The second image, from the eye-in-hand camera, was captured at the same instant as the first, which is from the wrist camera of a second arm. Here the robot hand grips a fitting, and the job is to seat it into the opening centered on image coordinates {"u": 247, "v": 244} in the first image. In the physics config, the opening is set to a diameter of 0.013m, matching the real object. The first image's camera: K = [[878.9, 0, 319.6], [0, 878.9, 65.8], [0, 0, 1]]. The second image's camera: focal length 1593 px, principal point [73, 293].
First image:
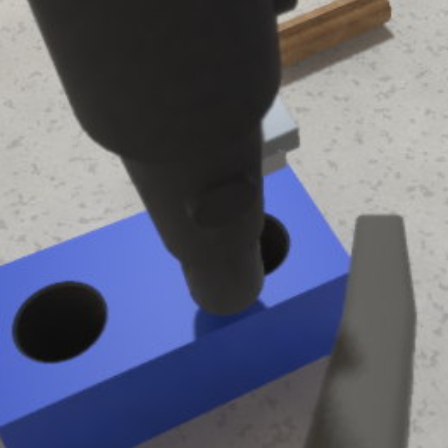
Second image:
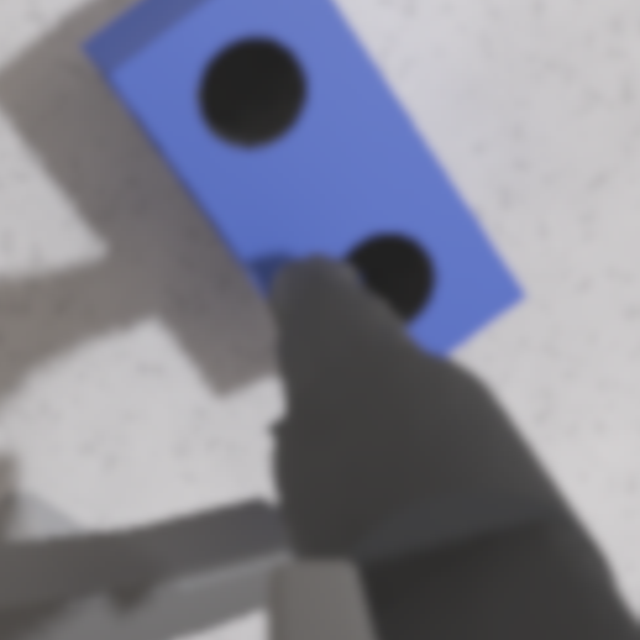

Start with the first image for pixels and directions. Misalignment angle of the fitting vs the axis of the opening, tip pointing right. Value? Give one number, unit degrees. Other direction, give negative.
3

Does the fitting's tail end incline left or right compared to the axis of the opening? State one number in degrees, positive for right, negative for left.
-3

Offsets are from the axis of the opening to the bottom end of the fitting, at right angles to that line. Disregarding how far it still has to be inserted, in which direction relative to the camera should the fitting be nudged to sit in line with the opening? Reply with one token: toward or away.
away

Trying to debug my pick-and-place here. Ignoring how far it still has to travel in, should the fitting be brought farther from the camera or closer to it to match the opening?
Farther

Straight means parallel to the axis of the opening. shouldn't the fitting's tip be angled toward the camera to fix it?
yes

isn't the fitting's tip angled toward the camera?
no
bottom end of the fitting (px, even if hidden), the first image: [226, 280]
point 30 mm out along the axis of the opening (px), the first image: [235, 110]
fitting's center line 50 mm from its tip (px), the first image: [175, 68]
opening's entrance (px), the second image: [384, 284]
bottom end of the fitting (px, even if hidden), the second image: [314, 296]
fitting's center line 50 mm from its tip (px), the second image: [394, 465]
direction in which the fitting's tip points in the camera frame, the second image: [0.00, -0.31, 0.95]
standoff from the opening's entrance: 0.0050 m
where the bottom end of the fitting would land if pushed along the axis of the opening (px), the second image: [302, 284]
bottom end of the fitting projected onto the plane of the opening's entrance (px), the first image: [228, 299]
